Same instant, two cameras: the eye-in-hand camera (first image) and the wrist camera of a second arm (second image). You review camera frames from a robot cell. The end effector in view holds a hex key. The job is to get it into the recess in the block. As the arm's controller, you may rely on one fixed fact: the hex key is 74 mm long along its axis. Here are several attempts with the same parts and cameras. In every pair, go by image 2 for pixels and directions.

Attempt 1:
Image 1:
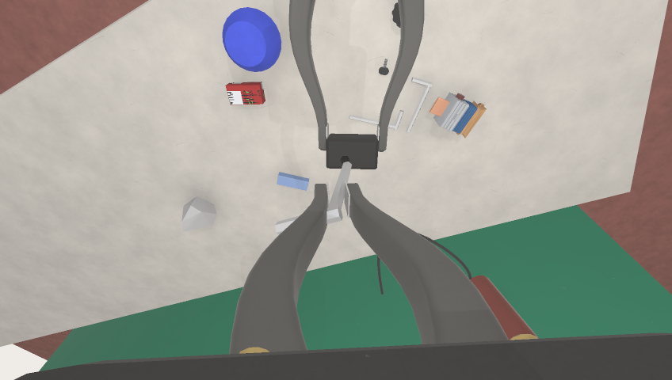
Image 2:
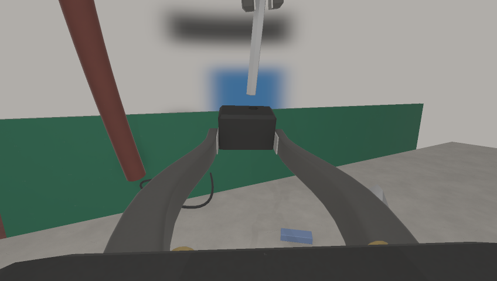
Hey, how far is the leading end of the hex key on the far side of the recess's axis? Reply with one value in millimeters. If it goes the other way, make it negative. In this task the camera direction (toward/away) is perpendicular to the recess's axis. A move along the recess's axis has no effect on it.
1.4

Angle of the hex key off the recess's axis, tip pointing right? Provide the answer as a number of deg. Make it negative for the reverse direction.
-3

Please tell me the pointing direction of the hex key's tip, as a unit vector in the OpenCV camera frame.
[-0.09, 0.90, 0.43]

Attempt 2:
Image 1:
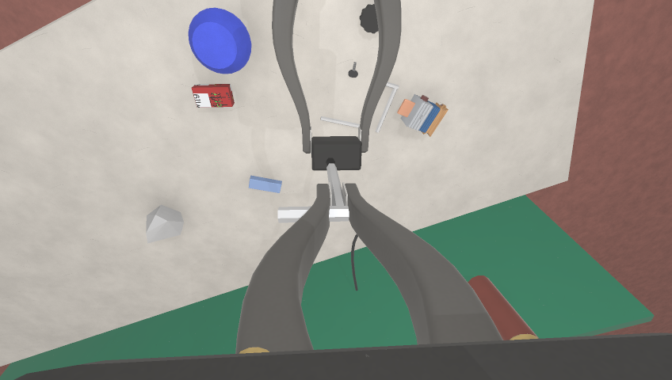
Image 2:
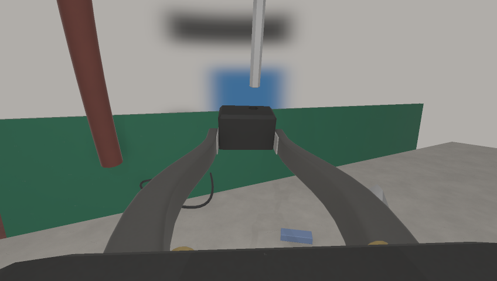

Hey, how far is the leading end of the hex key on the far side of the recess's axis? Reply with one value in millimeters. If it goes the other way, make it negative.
0.0

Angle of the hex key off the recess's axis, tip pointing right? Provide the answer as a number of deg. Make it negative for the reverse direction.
0

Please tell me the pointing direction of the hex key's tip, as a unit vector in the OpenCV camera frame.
[-0.04, 0.89, 0.46]

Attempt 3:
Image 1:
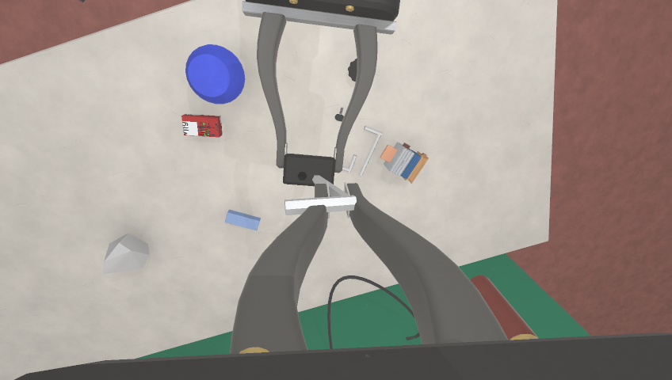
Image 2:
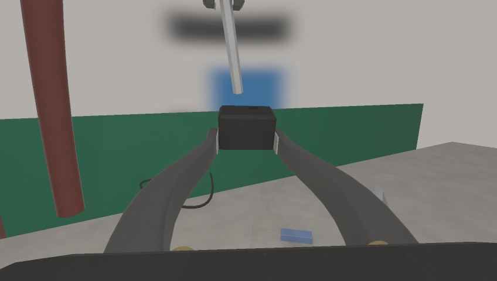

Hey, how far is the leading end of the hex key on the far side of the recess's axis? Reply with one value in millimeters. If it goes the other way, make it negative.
-0.1

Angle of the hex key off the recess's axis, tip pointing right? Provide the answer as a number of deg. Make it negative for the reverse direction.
9

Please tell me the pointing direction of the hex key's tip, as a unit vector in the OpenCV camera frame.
[0.12, 0.89, 0.45]
